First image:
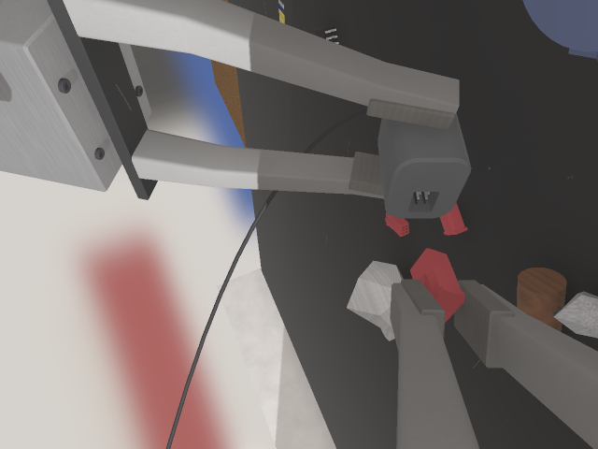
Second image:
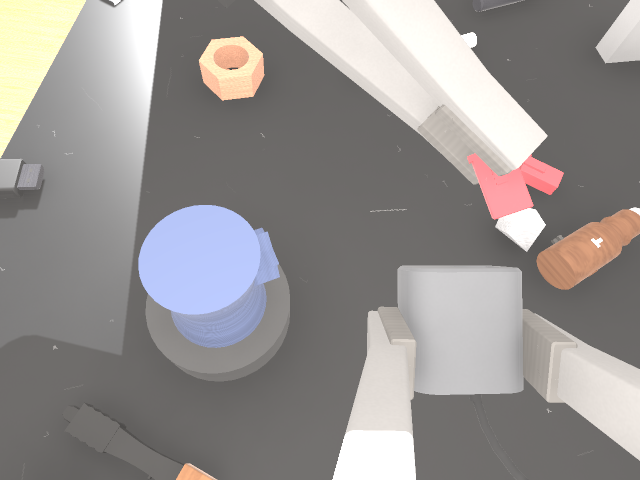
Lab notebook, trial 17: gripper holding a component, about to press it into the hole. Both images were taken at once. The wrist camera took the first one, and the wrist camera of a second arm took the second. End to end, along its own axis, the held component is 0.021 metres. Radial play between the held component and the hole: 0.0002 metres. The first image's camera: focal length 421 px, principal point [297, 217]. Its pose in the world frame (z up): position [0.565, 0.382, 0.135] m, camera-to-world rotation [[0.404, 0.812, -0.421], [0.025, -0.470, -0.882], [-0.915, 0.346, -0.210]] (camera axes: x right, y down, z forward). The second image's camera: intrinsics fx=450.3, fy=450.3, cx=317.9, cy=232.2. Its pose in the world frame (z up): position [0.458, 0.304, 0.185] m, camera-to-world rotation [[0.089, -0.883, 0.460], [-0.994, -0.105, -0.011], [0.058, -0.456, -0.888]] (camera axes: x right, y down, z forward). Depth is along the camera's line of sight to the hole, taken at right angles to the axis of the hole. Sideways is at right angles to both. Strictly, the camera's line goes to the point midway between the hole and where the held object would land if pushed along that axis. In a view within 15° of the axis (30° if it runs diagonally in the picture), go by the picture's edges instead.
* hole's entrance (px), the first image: [423, 202]
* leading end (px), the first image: [428, 262]
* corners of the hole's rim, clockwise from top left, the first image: [414, 191], [440, 191], [431, 212], [407, 212]
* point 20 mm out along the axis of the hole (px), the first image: [431, 251]
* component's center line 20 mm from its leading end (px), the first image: [442, 304]
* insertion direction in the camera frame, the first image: [0.02, -0.83, 0.56]
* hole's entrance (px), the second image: [474, 266]
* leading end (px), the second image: [512, 212]
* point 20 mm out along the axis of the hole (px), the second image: [473, 201]
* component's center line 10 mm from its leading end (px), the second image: [501, 182]
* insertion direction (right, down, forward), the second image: [0.00, 1.00, -0.03]
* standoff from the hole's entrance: 16.8 mm
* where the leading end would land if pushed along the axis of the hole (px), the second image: [512, 266]
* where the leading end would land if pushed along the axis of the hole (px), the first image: [421, 223]

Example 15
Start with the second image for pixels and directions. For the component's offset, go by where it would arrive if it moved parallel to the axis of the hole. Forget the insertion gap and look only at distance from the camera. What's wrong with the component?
Too far from the camera.

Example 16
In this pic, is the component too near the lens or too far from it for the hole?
Too far

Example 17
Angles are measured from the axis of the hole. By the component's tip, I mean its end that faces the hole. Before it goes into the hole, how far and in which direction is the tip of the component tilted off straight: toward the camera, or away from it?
8° away from the camera

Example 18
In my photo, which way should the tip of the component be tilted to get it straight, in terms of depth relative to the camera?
Toward the camera

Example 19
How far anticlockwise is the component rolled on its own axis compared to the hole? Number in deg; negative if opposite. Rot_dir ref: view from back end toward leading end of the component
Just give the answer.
-22

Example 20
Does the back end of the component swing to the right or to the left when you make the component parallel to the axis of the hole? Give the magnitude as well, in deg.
right, 18 degrees

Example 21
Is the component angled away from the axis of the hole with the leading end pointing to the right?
yes

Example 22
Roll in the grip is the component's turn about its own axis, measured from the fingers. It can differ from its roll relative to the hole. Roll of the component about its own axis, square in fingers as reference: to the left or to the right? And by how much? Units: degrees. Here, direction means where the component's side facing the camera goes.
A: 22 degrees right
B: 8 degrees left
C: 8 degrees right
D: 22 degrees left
D

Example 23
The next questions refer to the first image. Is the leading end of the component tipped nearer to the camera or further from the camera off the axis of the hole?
further
